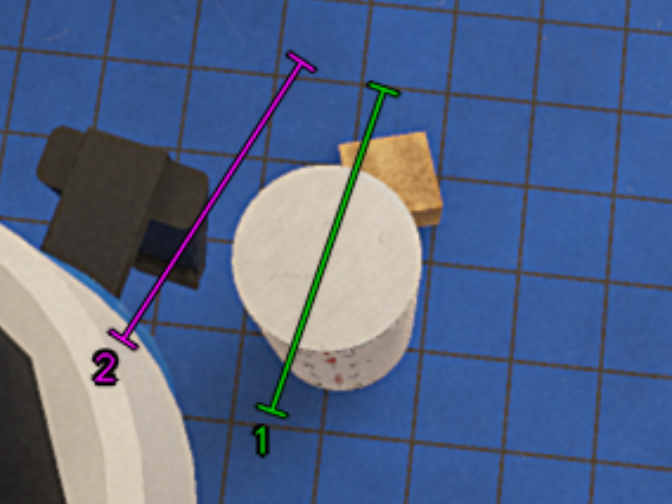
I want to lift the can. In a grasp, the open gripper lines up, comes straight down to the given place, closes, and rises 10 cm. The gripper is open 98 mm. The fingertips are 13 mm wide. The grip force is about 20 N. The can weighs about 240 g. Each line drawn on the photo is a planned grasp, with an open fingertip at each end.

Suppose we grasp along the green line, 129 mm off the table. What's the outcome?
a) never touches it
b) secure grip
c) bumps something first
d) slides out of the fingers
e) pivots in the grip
b
